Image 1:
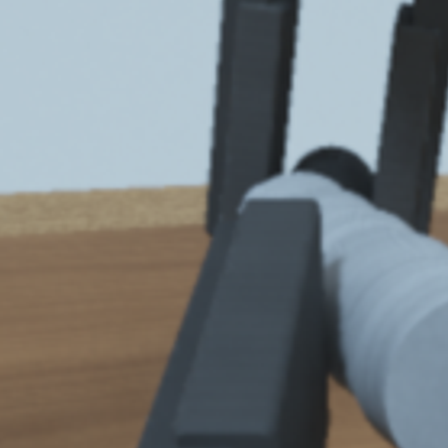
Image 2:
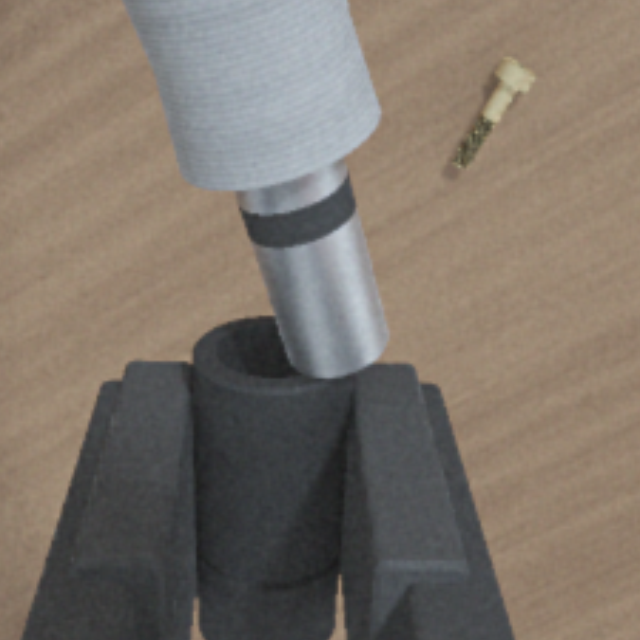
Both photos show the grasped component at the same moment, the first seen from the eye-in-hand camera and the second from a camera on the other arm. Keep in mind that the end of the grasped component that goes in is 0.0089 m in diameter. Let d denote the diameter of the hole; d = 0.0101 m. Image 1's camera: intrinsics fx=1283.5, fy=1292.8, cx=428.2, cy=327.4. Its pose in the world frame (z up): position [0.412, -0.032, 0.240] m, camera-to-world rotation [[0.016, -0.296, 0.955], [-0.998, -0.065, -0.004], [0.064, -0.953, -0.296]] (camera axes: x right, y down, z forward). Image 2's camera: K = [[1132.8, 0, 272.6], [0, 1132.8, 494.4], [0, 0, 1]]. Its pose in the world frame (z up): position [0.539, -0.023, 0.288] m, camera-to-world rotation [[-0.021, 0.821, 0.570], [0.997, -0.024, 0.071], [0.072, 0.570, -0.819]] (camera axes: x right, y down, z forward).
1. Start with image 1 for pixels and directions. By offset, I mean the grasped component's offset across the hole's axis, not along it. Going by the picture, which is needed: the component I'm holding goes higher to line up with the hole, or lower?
lower

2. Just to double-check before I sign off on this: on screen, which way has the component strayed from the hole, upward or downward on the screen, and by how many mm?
Upward, 3 mm

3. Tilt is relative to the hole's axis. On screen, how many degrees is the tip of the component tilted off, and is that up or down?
3°, down

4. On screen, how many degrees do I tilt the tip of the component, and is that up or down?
3°, up
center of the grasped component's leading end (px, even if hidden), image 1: (272, 213)
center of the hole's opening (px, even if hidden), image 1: (312, 232)
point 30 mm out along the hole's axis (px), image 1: (286, 289)
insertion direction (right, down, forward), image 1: [0.02, -0.29, 0.96]
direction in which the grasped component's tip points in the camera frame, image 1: [-0.29, -0.23, 0.93]
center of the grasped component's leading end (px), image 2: (339, 348)
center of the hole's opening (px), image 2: (273, 350)
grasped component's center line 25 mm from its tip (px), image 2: (258, 69)
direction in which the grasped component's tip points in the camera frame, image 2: [0.27, 0.73, 0.63]
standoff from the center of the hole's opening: 1 mm
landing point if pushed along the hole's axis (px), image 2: (338, 363)
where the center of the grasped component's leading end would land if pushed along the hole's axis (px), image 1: (273, 211)

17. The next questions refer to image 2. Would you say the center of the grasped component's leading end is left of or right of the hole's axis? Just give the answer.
right
